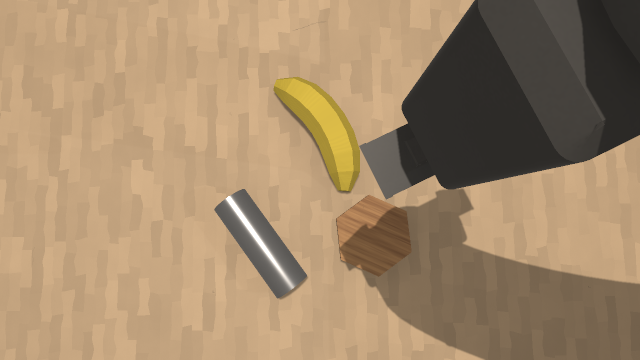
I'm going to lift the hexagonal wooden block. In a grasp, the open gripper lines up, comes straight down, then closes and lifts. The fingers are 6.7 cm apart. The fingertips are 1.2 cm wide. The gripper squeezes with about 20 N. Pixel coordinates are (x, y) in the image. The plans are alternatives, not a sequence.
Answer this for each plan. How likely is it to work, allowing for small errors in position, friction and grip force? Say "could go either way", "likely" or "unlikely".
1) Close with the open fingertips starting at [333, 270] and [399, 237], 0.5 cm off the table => unlikely
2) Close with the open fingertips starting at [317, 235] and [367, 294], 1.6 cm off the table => unlikely
